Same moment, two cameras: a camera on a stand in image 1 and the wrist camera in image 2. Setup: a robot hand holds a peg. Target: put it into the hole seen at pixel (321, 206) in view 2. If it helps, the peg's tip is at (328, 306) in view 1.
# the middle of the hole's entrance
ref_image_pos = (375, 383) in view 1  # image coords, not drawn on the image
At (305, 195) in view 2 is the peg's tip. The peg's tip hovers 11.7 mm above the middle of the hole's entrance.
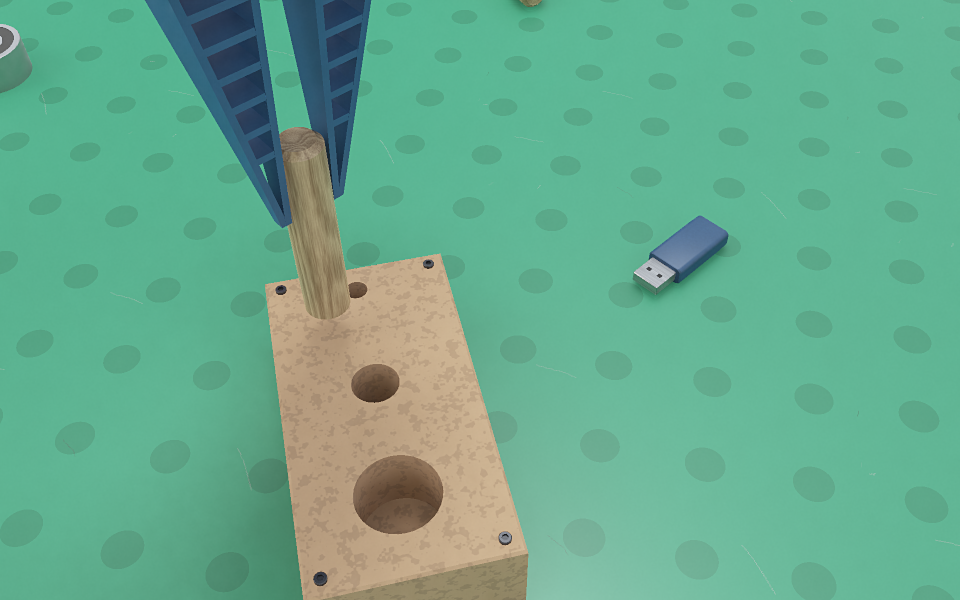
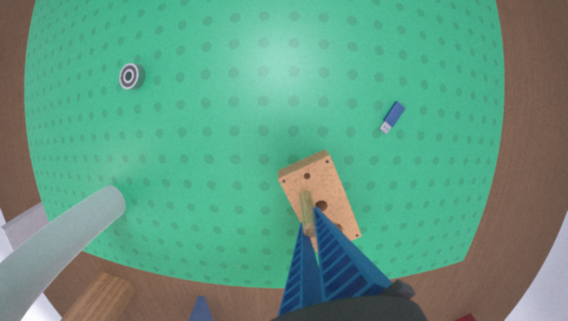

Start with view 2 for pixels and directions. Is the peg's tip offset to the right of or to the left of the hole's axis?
Left
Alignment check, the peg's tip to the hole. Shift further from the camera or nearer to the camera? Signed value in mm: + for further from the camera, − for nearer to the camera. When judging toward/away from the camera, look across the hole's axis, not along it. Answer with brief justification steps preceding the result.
View 2: tip at (305, 195), hole at (321, 206)
View 1: tip at (328, 306), hole at (375, 383)
Let g be the gap along the axis, d the offset away from view 2's camera, and s the offset to the right in view 2
s ≈ -14.3 mm
In view 2 it looks -16.5 mm out along the axis: 0.49 g + 0.87 d + 0.05 s = -16.5
In view 1 it looks 27.7 mm out along the axis: 0.61 g - 0.79 d - 0.08 s = 27.7
Solving: g = 11.6 mm, d = -24.7 mm
Answer: 24.7
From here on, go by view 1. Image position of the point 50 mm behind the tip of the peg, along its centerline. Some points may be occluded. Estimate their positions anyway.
(307, 194)
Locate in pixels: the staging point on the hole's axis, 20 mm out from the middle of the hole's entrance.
(369, 344)
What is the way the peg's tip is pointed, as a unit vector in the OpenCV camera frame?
[0.01, 0.67, 0.74]
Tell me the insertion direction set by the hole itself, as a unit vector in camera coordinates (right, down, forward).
[0.01, 0.67, 0.74]
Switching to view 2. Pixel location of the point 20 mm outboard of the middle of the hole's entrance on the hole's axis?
(323, 214)
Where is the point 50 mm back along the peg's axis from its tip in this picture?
(310, 218)
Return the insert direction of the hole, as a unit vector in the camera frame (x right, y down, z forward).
[0.00, -0.27, 0.96]
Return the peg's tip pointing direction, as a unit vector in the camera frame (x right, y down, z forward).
[0.00, -0.27, 0.96]
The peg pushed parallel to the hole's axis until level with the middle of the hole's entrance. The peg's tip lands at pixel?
(304, 191)
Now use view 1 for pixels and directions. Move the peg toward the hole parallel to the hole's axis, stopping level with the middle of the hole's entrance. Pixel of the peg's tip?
(332, 328)
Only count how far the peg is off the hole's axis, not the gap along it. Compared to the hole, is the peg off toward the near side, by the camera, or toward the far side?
Toward the far side, 26.3 mm.
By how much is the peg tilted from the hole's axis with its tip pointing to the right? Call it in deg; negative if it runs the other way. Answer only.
0
